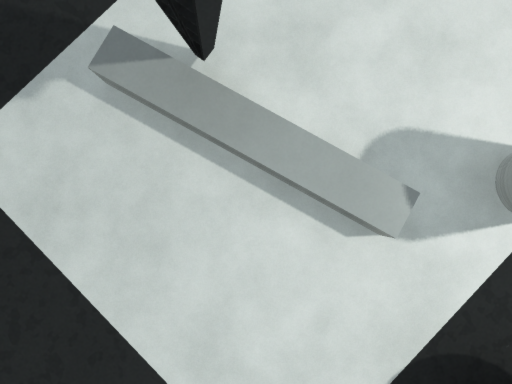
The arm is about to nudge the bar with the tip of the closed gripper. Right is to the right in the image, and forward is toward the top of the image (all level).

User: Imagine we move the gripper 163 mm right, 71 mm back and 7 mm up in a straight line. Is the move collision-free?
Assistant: Yes
